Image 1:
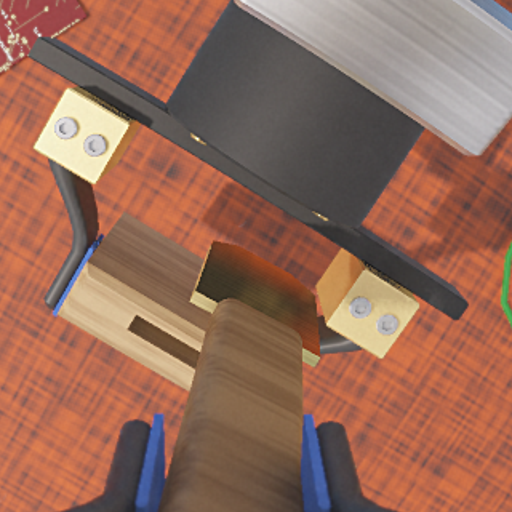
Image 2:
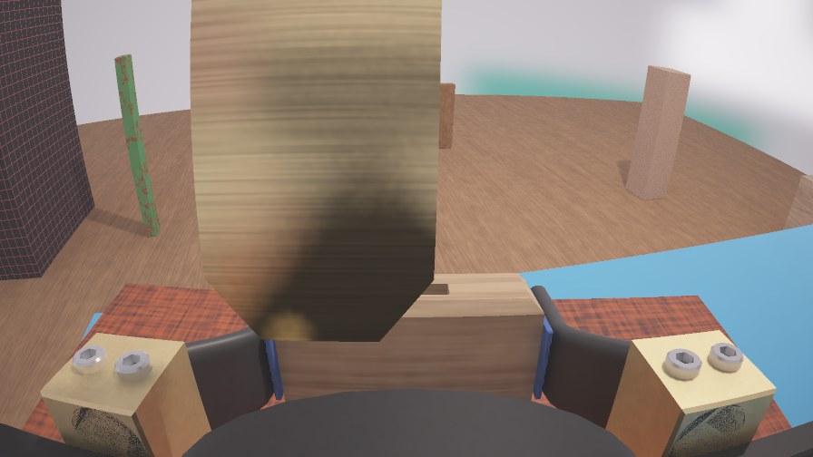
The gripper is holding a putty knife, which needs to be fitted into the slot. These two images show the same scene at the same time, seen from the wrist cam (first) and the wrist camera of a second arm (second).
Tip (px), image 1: x=263, y=261
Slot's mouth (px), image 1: x=180, y=350
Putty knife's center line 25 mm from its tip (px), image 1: x=259, y=298
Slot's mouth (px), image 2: x=373, y=289
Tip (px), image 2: x=320, y=339
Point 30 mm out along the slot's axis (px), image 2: x=369, y=130
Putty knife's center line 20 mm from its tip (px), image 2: x=312, y=169
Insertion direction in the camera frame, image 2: [0.00, 0.95, 0.30]
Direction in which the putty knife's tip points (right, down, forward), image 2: [-0.02, 0.96, 0.27]
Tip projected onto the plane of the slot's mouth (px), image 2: x=327, y=397
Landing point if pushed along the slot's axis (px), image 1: x=263, y=251
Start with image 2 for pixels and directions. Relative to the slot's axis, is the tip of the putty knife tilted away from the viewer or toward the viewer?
Toward
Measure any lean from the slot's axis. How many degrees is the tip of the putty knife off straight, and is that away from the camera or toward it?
2°, toward the camera
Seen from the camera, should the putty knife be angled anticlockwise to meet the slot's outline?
No
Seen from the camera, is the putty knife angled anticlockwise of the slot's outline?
Yes
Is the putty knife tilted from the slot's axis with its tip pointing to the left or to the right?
Left
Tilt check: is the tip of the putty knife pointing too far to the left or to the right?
left
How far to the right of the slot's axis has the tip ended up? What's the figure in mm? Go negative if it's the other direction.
-8.3
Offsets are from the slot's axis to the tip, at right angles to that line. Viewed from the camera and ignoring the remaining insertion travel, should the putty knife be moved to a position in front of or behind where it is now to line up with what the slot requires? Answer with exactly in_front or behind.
behind
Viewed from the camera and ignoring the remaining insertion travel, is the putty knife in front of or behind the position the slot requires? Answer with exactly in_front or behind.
in_front
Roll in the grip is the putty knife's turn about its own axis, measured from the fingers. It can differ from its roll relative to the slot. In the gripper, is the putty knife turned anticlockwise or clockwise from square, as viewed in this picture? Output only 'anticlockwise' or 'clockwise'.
clockwise
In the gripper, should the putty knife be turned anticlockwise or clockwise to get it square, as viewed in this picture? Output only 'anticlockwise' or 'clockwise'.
anticlockwise
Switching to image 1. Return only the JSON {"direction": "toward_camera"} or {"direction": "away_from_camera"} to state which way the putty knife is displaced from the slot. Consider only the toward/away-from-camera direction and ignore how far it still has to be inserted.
{"direction": "toward_camera"}
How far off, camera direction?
28.8 mm too close to the camera.
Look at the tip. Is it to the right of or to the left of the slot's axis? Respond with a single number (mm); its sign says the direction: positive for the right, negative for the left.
16.8
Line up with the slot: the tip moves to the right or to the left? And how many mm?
16.8 mm left
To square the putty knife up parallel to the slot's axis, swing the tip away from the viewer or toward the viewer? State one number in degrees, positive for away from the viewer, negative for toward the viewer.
1
